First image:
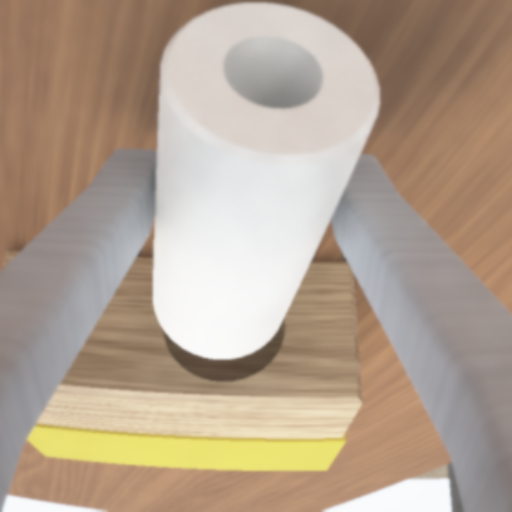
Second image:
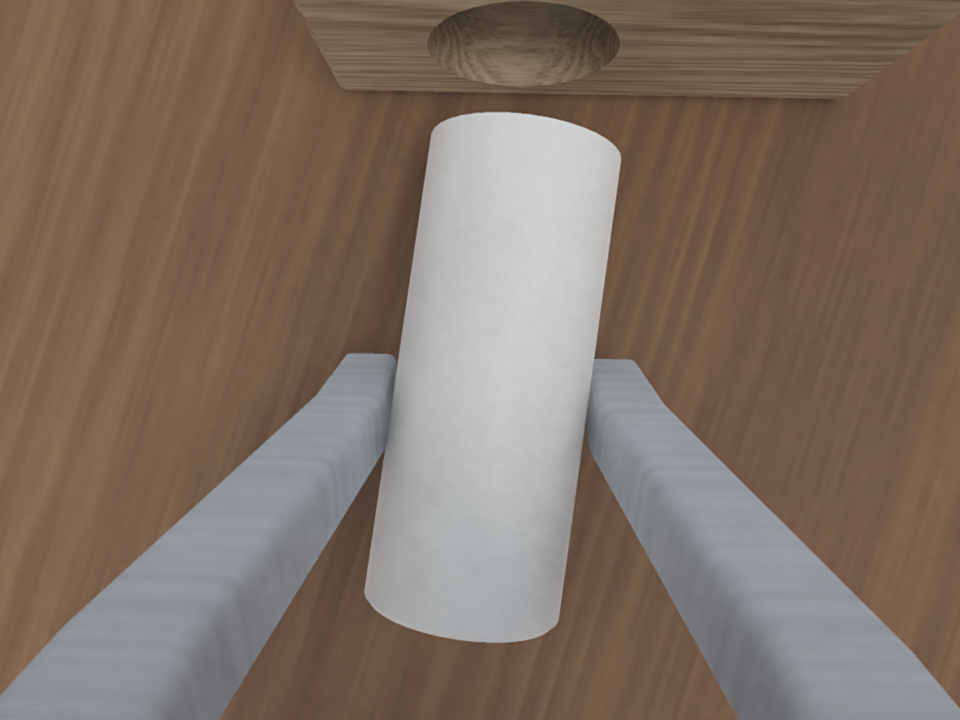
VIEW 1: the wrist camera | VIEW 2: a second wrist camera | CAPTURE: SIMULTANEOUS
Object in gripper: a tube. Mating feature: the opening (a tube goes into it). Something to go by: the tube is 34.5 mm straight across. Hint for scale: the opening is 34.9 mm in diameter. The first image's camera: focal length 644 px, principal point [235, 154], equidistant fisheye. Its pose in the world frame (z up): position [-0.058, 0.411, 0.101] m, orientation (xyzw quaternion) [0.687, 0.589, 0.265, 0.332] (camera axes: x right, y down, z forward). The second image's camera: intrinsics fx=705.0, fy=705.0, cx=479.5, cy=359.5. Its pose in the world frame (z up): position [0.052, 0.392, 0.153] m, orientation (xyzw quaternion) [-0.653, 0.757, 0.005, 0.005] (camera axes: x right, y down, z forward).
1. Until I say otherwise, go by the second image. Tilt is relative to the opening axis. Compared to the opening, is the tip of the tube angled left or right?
Right.
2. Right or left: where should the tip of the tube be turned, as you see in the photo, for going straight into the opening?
left
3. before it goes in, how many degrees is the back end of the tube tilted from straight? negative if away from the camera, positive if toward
+3°
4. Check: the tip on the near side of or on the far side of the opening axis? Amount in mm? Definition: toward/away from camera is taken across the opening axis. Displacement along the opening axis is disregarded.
near side, 0.4 mm
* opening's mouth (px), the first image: [224, 324]
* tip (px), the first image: [219, 296]
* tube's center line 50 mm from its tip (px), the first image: [245, 188]
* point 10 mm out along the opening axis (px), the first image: [223, 309]
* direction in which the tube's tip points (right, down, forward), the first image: [-0.12, 0.60, 0.79]
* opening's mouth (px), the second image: [522, 49]
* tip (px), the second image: [525, 151]
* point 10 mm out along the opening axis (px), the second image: [521, 104]
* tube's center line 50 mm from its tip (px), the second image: [486, 424]
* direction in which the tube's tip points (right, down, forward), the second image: [0.14, -0.99, 0.04]
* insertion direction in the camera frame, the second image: [0.02, -1.00, 0.00]
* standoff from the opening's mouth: 18.7 mm
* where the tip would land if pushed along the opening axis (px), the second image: [527, 48]
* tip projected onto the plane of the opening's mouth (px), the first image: [220, 326]
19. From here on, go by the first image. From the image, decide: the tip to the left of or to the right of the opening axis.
left
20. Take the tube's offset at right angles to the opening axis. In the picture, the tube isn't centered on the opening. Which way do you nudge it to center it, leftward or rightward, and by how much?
Rightward, 0.9 mm
